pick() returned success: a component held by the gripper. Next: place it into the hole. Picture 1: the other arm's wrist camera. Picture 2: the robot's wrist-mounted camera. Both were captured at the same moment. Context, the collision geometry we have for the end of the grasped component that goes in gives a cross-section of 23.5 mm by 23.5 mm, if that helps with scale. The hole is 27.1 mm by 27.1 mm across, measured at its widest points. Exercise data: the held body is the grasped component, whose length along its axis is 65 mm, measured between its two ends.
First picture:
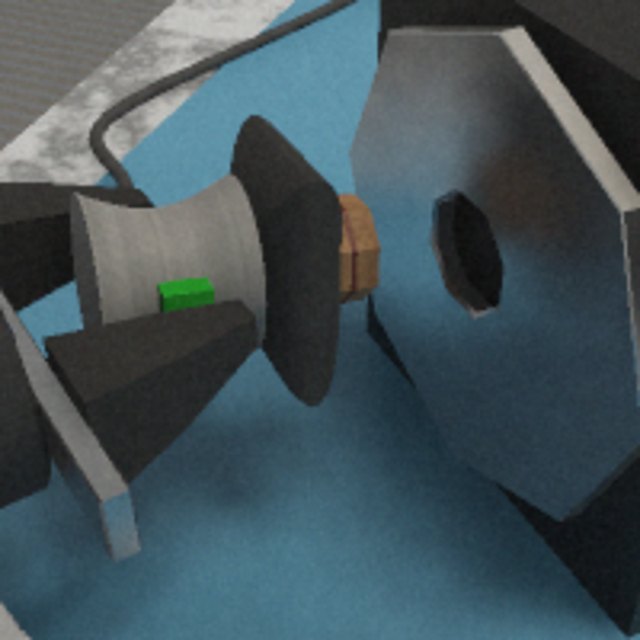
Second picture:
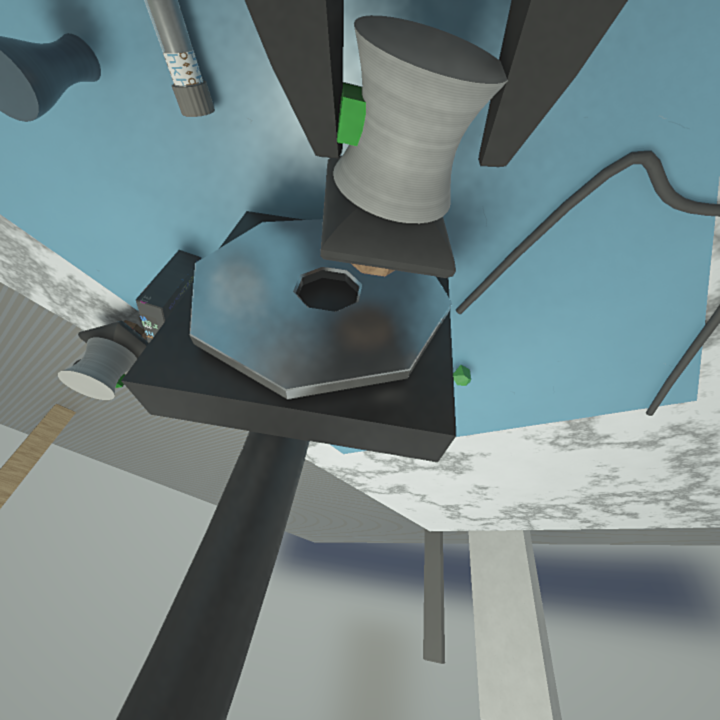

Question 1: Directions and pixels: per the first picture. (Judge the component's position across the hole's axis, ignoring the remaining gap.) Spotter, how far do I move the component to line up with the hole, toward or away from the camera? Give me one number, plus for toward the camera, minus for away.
+15.7 mm
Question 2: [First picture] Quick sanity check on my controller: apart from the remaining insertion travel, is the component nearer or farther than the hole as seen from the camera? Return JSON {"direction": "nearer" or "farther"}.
{"direction": "farther"}
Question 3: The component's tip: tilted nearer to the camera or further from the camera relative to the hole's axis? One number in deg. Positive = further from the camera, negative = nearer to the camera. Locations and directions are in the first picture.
-3
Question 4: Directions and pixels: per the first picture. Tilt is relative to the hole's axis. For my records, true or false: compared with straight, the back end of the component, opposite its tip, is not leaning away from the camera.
False
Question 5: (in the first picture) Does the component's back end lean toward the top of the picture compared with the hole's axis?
yes
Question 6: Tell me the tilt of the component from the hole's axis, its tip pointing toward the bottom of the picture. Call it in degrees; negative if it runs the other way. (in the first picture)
8
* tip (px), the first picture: [361, 246]
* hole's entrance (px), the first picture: [465, 254]
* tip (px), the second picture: [372, 255]
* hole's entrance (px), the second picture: [328, 287]
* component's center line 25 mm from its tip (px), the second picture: [389, 198]
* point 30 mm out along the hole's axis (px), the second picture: [328, 224]
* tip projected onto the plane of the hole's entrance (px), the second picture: [368, 288]
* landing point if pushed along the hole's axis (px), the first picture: [423, 227]
